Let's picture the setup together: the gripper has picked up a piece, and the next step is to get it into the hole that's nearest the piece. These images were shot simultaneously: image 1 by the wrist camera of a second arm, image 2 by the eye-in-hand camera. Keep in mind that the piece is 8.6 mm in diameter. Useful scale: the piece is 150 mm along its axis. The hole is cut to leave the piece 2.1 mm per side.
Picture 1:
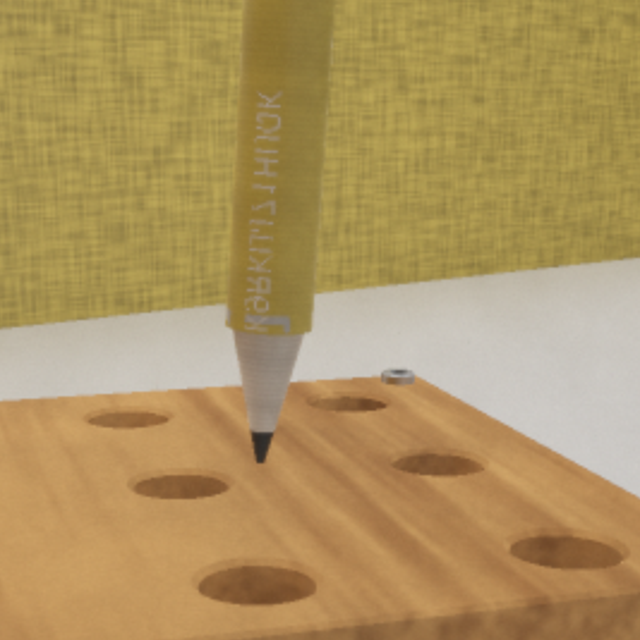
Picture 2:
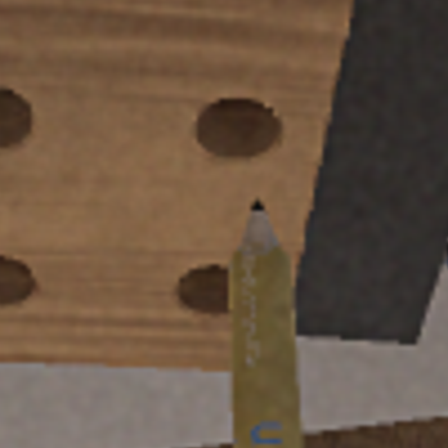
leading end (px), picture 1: [260, 462]
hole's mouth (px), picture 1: [257, 580]
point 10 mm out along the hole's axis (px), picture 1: [257, 491]
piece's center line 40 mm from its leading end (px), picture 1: [286, 54]
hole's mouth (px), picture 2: [236, 132]
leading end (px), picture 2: [257, 200]
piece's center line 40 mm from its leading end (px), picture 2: [266, 407]
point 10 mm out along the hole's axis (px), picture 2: [236, 176]
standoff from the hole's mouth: 14.1 mm
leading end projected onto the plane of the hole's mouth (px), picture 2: [256, 136]
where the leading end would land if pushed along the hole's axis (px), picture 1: [260, 590]
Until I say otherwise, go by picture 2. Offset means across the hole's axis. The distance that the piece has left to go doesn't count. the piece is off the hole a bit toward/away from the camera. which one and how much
away, 0.9 mm
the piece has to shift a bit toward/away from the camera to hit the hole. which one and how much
toward, 0.9 mm
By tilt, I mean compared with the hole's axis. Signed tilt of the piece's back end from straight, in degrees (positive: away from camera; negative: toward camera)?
-3°
